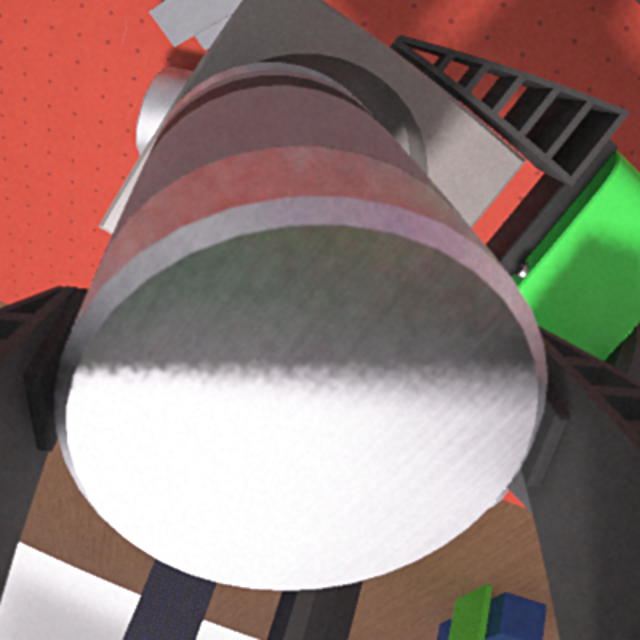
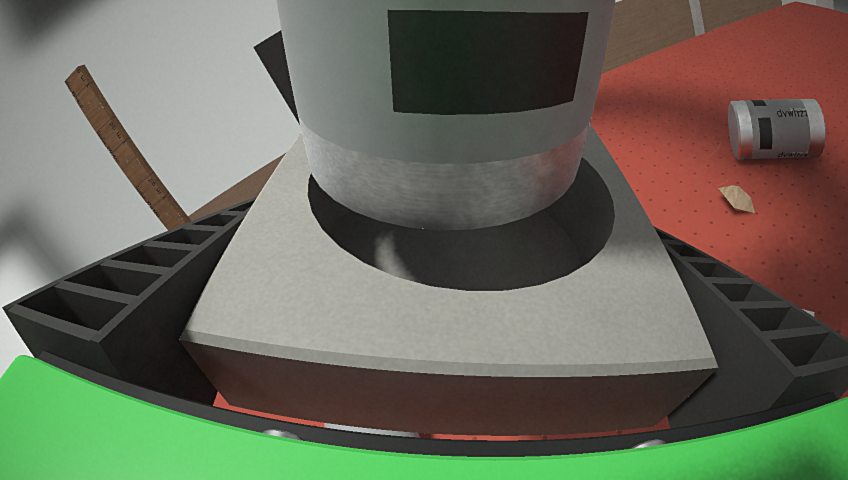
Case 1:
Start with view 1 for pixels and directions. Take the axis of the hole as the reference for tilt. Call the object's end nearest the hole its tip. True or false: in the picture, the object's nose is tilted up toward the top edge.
True
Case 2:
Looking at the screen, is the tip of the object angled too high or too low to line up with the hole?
Too high
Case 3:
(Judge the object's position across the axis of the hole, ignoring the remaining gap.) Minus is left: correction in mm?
9.3 mm
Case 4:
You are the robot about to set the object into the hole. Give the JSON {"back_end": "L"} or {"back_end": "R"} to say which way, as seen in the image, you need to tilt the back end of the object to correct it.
{"back_end": "L"}
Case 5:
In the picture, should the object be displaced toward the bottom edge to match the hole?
Yes
